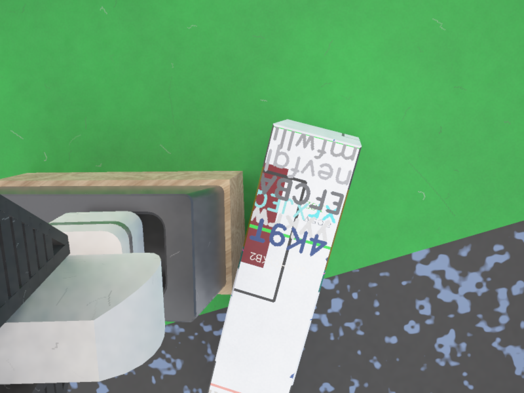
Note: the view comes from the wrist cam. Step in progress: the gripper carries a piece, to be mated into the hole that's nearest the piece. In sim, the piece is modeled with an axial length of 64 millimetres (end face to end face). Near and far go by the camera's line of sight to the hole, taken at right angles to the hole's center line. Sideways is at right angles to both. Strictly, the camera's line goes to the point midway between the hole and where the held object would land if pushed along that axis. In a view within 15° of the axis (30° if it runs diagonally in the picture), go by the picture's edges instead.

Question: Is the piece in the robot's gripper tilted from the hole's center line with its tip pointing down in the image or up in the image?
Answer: up

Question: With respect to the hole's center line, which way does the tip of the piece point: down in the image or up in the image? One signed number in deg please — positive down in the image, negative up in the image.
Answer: -9

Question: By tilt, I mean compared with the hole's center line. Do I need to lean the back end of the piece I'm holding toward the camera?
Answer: No.

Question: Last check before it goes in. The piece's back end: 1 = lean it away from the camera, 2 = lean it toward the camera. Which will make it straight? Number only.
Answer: 1

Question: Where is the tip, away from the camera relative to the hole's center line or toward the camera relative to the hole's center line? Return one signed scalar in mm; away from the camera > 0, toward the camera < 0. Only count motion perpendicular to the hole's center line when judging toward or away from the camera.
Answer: 4

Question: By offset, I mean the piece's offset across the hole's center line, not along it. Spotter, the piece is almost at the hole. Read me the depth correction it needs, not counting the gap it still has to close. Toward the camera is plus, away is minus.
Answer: +4 mm

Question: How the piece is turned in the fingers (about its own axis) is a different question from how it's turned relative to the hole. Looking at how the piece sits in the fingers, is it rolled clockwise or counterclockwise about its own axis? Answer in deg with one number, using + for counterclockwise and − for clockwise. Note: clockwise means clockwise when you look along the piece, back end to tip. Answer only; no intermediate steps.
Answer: -1

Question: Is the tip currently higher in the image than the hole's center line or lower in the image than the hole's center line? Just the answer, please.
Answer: higher

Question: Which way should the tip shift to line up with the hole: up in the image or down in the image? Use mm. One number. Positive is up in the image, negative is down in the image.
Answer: -4

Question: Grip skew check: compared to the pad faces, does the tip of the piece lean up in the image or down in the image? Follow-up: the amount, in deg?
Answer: down, 1°
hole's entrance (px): (124, 255)
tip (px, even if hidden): (103, 252)
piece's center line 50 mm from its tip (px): (31, 321)
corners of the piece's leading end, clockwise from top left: (59, 214), (140, 211), (145, 288), (66, 290)
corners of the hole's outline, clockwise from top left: (83, 214), (162, 214), (165, 298), (87, 295)
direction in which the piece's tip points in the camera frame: [-0.01, -0.19, 0.98]
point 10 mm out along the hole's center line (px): (109, 262)
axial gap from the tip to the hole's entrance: 3 mm
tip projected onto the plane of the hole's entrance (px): (108, 249)
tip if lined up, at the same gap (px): (119, 258)
